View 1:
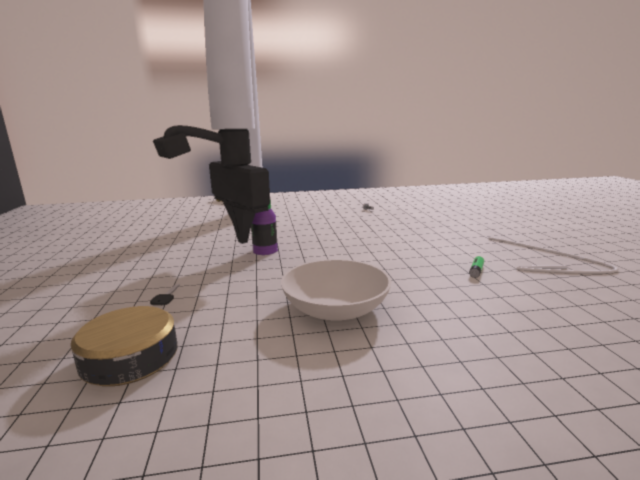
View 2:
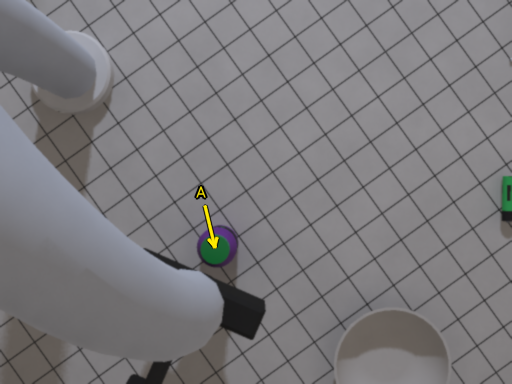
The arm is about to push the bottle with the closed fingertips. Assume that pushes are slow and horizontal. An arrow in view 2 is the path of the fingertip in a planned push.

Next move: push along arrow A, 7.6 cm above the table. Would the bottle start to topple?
Yes
